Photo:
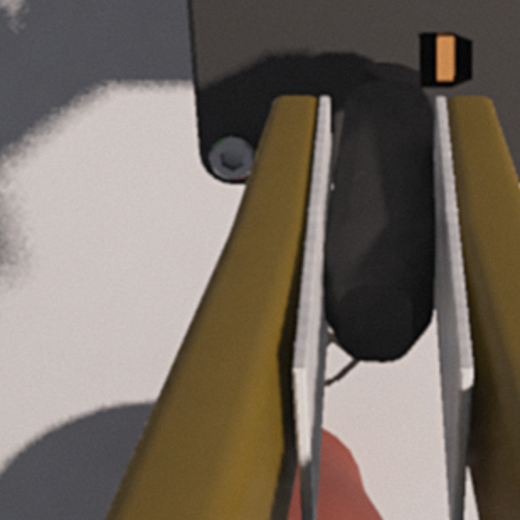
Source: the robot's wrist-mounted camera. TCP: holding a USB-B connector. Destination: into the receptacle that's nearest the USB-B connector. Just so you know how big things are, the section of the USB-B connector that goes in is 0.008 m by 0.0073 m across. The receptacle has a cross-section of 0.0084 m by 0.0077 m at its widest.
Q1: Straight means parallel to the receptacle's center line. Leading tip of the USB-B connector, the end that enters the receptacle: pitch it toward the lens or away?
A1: Away
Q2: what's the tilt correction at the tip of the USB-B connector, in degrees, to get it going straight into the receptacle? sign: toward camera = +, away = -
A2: -7.2°
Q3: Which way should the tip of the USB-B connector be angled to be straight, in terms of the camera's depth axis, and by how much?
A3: Away from the camera, 7.2°
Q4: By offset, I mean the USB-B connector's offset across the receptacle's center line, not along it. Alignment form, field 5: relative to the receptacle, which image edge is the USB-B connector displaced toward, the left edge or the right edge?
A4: Left edge
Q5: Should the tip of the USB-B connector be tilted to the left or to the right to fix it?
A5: The tip should be tilted to the left.
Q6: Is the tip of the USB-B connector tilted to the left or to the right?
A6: The tip is tilted to the right.
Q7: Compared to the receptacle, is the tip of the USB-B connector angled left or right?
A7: Right.
